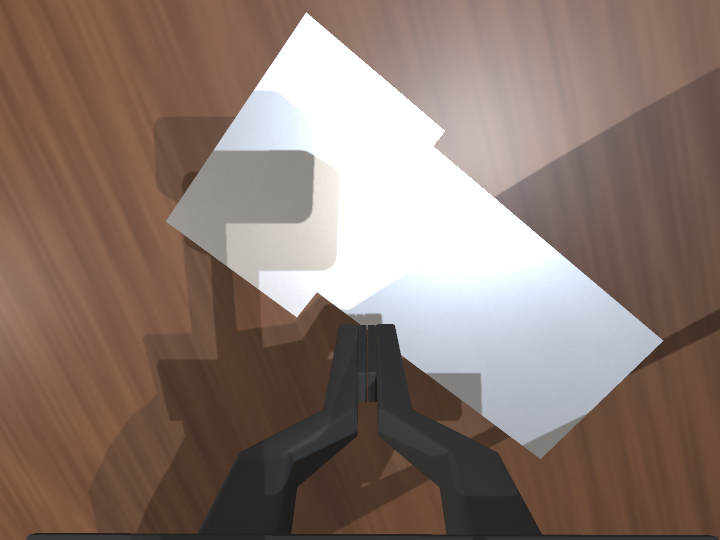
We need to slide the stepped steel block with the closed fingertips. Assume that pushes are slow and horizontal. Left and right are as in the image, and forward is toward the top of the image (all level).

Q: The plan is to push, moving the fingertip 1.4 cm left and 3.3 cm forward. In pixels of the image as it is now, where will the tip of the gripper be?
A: (311, 217)

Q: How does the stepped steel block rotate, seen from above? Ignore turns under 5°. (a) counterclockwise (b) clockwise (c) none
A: b
